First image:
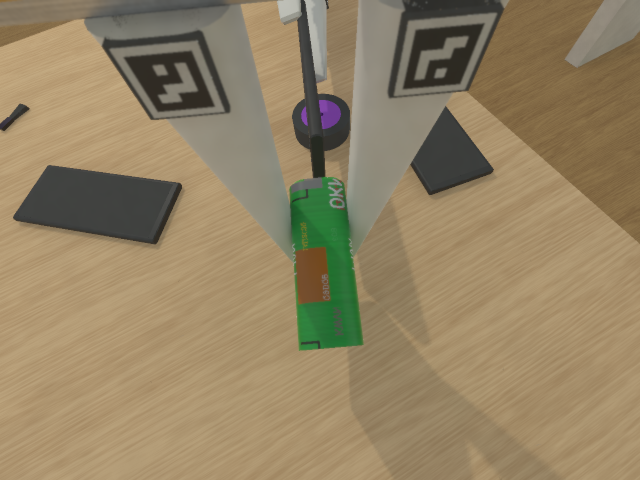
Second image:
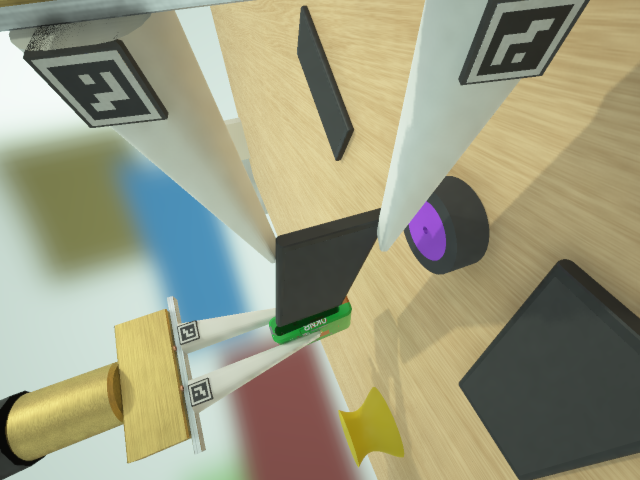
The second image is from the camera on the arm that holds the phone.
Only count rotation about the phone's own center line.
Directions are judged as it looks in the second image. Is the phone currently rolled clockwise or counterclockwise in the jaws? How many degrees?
17° counterclockwise
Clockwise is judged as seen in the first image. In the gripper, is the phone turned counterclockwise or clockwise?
Clockwise
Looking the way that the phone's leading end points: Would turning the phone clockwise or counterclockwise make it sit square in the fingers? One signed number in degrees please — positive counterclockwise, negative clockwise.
-17
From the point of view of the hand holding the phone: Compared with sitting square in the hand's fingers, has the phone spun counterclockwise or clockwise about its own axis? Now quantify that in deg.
17° counterclockwise
